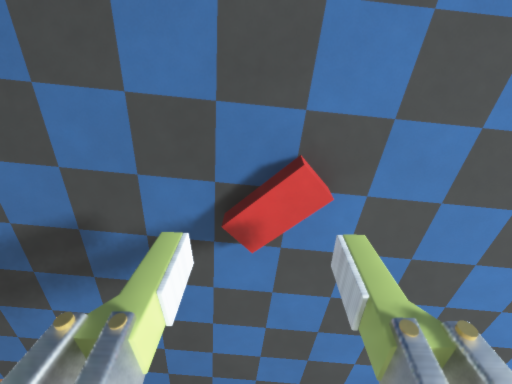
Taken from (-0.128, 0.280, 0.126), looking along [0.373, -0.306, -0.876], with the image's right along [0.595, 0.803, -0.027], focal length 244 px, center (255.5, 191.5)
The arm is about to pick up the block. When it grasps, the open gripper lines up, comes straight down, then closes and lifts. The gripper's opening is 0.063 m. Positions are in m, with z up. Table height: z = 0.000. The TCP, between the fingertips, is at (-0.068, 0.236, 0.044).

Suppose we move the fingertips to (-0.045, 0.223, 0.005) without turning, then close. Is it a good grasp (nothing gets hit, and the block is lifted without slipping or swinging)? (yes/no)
no

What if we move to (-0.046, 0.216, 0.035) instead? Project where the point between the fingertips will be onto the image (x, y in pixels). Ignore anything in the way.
(256, 280)
